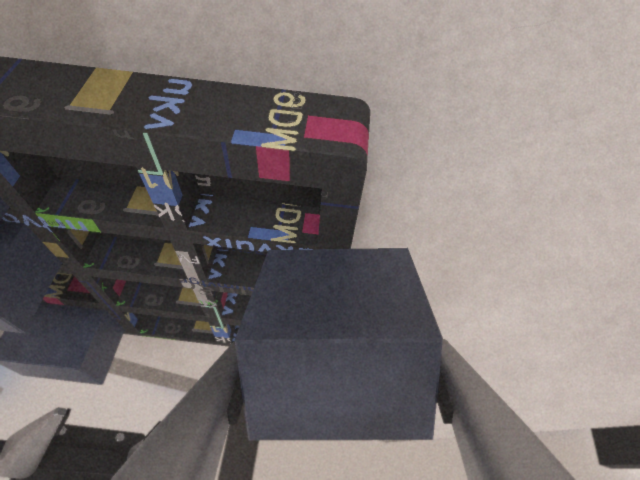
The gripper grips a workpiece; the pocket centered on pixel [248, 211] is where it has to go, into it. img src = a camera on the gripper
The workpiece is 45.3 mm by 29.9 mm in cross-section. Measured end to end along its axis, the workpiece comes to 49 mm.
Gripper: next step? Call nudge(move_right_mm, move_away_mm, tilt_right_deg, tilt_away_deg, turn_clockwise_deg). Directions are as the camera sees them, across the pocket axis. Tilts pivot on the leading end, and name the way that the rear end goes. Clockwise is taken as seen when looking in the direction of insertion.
nudge(-33.9, -14.4, 1, 33, 7)
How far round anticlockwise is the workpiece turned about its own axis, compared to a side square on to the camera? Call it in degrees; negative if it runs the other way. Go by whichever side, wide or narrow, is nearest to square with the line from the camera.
1
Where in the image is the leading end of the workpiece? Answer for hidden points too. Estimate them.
(338,288)
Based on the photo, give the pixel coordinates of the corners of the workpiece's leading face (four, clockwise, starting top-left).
(270,251), (405,248), (402,323), (277,324)
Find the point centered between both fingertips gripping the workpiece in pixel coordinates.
(338,344)
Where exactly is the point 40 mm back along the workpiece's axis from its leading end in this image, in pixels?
(338,367)
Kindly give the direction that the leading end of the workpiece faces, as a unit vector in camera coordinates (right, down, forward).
[0.02, -0.38, 0.92]
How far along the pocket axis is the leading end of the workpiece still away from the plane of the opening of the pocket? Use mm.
14.8 mm
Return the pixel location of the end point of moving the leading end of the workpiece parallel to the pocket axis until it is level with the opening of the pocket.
(342,251)
